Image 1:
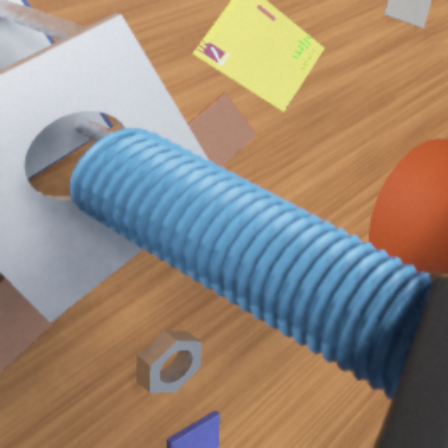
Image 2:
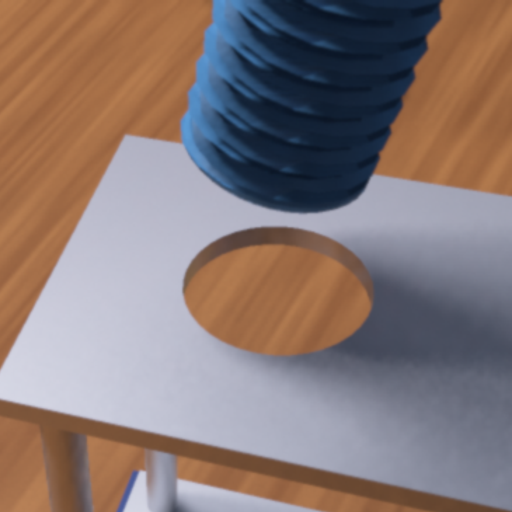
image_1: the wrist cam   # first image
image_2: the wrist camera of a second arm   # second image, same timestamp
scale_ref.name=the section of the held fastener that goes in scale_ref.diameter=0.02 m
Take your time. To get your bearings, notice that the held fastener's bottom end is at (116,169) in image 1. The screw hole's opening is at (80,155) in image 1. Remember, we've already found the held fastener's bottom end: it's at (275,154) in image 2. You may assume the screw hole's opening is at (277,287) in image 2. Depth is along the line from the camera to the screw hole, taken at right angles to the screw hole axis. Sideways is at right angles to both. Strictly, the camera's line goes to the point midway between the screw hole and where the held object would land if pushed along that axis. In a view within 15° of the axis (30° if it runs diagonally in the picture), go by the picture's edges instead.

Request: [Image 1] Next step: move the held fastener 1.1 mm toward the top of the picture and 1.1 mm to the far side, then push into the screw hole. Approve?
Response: No. That move goes the wrong way. Swing the held fastener's rear end 13 degrees to the near side, pivoting on its tip. Move the held fastener 1.1 mm toward the bottom of the picture and 1.1 mm to the far side. Then slide it straight in.

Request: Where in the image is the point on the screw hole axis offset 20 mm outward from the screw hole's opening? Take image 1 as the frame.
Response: (124,180)

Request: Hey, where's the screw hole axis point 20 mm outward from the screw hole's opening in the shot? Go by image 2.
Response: (289,134)

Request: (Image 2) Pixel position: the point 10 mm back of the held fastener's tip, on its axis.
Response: (305,67)

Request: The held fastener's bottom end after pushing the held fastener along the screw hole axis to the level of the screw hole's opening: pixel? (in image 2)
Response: (266,280)

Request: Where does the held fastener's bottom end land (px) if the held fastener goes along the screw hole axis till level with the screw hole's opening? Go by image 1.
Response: (80,148)
